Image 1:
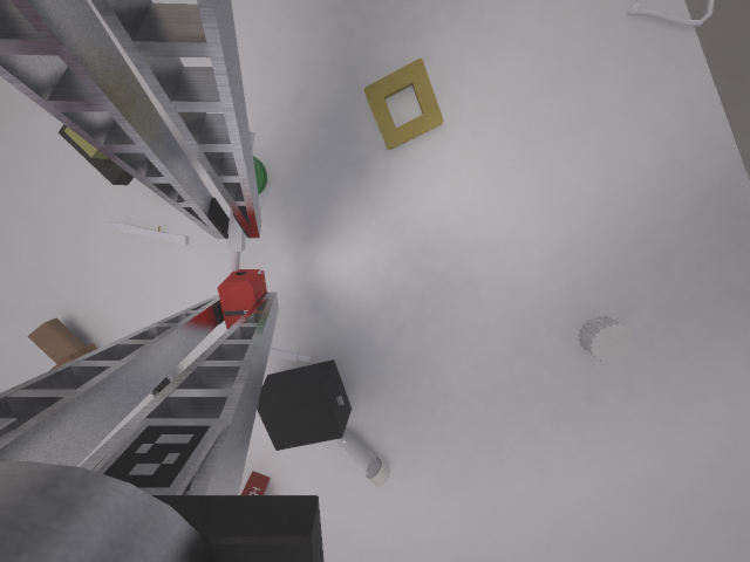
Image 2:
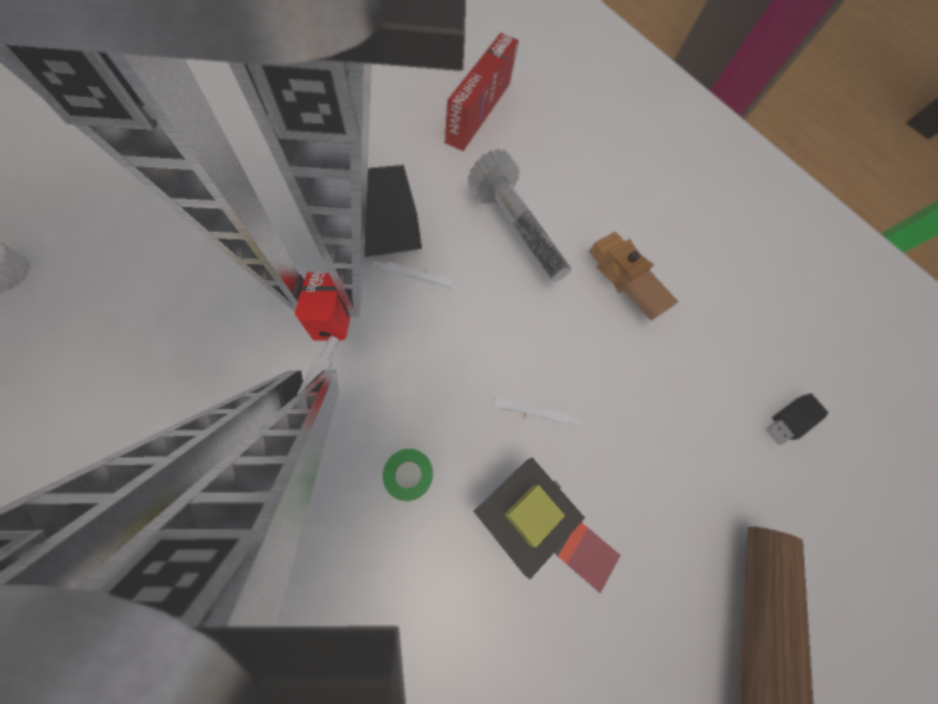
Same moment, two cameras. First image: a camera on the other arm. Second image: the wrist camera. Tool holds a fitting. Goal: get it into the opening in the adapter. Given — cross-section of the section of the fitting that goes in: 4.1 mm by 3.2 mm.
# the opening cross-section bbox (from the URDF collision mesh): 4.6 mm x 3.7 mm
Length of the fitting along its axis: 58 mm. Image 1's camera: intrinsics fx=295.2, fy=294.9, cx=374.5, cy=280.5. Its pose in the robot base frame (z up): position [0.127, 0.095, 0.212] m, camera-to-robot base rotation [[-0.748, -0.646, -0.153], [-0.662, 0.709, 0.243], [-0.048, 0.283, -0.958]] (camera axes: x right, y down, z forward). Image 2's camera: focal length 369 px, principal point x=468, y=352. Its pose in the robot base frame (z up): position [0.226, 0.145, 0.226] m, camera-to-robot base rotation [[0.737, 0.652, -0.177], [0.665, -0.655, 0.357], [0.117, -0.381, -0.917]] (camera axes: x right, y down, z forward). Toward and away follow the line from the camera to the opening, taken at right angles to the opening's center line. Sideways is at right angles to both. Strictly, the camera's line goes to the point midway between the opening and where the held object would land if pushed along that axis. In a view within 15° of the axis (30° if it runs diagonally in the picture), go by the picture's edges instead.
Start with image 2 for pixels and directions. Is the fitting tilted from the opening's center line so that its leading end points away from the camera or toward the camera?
toward

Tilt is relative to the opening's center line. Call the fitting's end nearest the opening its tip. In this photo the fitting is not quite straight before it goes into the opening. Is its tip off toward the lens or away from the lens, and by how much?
Toward the lens, 6°

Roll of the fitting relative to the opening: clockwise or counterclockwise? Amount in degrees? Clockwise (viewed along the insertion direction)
Unclear from this view: somewhere between 13 degrees clockwise and 24 degrees counterclockwise. I'd look again from closer, or from another side.

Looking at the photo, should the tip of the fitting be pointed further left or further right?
It should be pointed further left.

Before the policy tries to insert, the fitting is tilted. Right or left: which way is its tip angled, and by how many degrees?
Right, 12 degrees

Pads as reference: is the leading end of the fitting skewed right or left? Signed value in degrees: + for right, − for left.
14

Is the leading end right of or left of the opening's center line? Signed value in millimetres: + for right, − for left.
3.9
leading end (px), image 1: x=234, y=269
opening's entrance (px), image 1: x=241, y=273
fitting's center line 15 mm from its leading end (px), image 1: x=236, y=238
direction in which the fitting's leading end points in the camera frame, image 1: [-0.24, 0.90, 0.37]
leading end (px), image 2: x=334, y=339
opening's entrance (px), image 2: x=325, y=334
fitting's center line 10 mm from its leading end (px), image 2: x=324, y=360
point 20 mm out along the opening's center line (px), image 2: x=314, y=380
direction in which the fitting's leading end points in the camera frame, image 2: [0.24, -0.84, 0.48]
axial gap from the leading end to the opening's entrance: 1.0 mm
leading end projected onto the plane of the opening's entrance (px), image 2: x=335, y=337
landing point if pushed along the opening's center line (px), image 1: x=234, y=271

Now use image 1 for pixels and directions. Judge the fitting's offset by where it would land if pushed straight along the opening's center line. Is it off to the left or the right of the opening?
left

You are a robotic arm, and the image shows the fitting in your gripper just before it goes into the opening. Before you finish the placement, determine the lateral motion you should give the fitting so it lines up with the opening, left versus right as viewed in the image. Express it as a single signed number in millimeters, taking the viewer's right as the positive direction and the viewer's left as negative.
+2.5 mm
